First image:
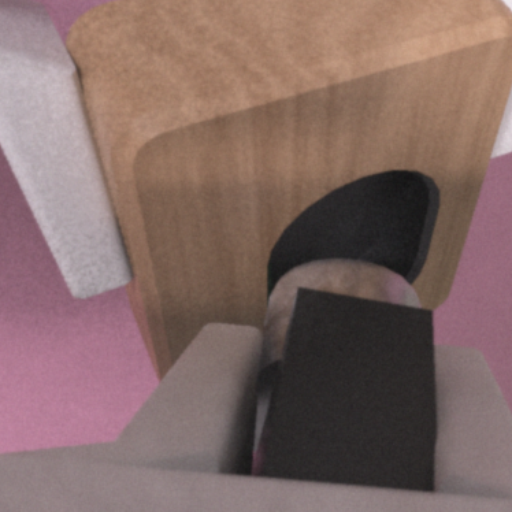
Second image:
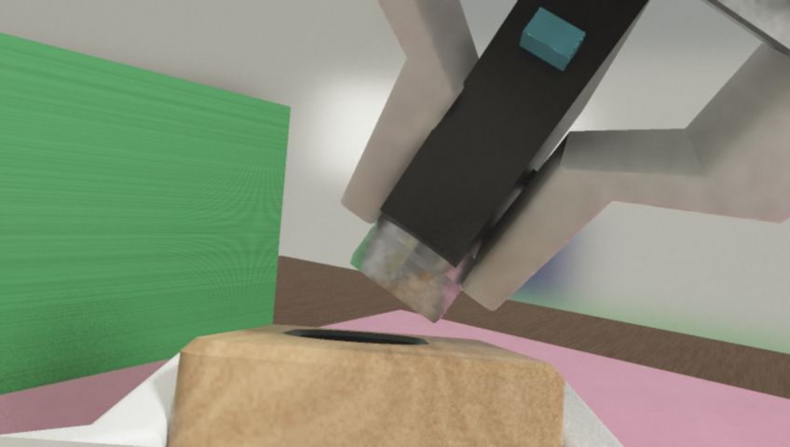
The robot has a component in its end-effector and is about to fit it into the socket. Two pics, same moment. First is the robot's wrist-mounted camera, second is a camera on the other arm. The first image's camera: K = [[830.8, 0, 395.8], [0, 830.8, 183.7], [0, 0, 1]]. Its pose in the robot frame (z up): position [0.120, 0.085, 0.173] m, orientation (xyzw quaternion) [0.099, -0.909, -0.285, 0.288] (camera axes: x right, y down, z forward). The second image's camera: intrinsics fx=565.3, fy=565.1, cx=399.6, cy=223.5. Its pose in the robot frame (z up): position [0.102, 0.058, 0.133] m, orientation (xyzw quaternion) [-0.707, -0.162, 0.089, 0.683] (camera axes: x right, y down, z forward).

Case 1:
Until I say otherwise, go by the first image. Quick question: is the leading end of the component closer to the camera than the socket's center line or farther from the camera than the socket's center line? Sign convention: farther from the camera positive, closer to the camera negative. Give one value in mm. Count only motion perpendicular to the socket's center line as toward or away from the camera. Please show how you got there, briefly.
The first image: tip at (338, 326), socket at (353, 263)
The second image: tip at (394, 294), socket at (357, 335)
Let g be the gap along the axis, d the offset away from the first image's camera, and s the offset to the right in the first image
s ≈ -5.1 mm
In the first image it looks 5.3 mm out along the axis: 0.88 g + 0.48 d + 0.01 s = 5.3
In the second image it looks 7.0 mm out along the axis: 1.0 g + 0.05 d - 0.01 s = 7.0
Solving: g = 7.0 mm, d = -1.8 mm
=> -1.8
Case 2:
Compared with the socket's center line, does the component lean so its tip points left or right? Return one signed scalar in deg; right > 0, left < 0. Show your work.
Tip at (338, 326)
10 mm back along its center line: (329, 407)
If it were straight, that would be at (378, 401)
The difference has a component of 45.5 px left
At about 9.55 px/mm, that's 45.5 / 9.55 = 4.8 mm
Its tail end leans asin(4.8 / 10) = 29° that way, so its tip points right
=> 29
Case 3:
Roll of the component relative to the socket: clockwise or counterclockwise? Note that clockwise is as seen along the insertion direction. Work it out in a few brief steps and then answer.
Across its tip, its midline runs from (269, 314) to (405, 338)
Matched to the socket, that would run from (268, 319) to (407, 333)
So it's rolled about 8° clockwise
=> Clockwise
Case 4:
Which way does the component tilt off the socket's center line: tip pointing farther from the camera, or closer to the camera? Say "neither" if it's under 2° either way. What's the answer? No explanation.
Farther
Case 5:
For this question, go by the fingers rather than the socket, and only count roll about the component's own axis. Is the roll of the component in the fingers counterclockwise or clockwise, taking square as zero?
Clockwise
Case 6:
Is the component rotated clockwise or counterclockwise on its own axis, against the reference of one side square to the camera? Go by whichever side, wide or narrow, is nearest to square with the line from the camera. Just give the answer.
Clockwise
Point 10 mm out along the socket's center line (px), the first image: (392, 330)
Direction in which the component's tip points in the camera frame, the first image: [0.05, -0.74, 0.68]
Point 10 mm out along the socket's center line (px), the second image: (362, 274)
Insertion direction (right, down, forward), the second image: [-0.07, 0.99, -0.15]
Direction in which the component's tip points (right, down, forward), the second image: [-0.58, 0.81, -0.10]
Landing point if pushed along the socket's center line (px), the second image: (391, 338)
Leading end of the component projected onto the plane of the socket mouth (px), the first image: (312, 278)
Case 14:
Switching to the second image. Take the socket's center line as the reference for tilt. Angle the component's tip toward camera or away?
toward
